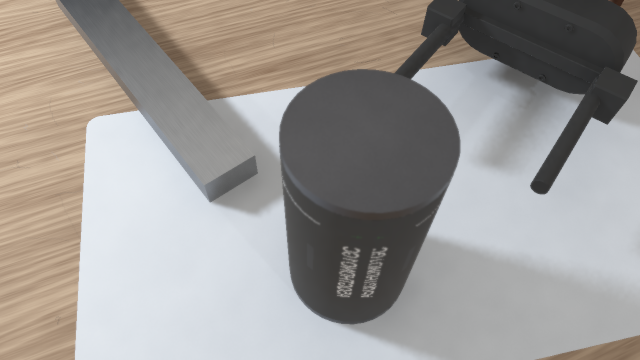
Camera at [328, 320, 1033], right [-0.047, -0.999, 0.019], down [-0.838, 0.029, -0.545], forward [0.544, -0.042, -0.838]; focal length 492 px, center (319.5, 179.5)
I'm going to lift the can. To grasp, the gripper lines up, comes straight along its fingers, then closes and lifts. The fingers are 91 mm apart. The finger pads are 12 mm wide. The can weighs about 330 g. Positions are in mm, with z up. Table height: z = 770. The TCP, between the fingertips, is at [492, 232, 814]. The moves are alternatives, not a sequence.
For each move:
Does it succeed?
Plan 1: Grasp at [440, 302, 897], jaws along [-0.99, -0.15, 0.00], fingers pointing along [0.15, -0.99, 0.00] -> No.
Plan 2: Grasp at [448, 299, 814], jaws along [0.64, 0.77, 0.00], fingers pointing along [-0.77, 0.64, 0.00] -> Yes.
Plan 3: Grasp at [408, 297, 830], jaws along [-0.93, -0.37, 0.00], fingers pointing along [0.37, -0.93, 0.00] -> No.
